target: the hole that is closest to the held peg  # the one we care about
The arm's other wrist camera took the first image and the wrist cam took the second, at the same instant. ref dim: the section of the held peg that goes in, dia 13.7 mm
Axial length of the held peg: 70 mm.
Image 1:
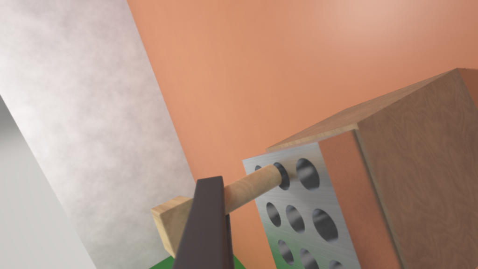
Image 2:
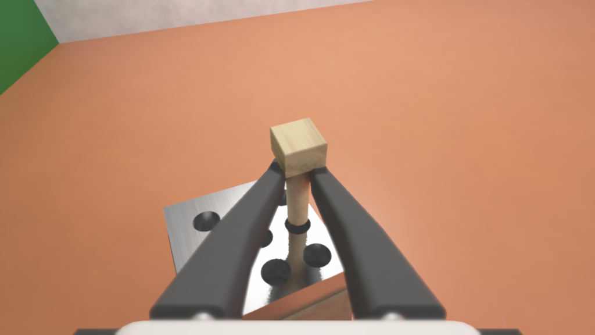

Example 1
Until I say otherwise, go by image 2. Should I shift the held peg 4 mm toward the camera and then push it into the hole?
No. Tilt the held peg's back end 8° away from the camera, pivoting on its tip. Then make that move, and slide it straight in.

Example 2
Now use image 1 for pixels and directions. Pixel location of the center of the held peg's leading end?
(273, 174)

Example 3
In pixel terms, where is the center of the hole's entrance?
(280, 176)

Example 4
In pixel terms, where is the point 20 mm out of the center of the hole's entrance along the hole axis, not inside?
(251, 187)

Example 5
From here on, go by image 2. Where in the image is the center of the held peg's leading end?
(297, 216)

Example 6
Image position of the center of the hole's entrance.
(297, 223)

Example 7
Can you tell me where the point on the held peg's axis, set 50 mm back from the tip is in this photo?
(297, 163)

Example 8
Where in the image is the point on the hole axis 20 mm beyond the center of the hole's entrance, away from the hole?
(298, 201)

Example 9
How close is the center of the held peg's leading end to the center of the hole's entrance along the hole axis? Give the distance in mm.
2 mm

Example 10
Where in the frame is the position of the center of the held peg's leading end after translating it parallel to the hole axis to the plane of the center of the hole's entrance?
(297, 218)

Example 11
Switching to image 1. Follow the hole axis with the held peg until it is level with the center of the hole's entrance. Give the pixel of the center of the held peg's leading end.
(276, 173)
